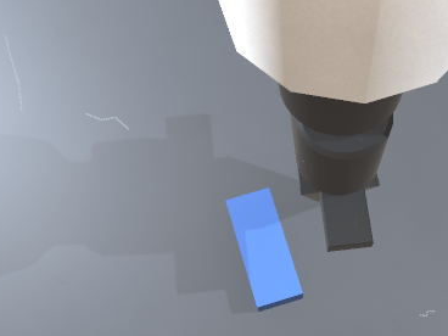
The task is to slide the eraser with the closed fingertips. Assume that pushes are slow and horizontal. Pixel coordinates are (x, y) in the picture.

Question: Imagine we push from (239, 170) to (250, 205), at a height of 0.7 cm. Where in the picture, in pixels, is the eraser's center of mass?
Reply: (264, 249)

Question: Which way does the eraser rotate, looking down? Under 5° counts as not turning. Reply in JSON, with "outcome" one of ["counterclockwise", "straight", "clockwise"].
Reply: {"outcome": "straight"}
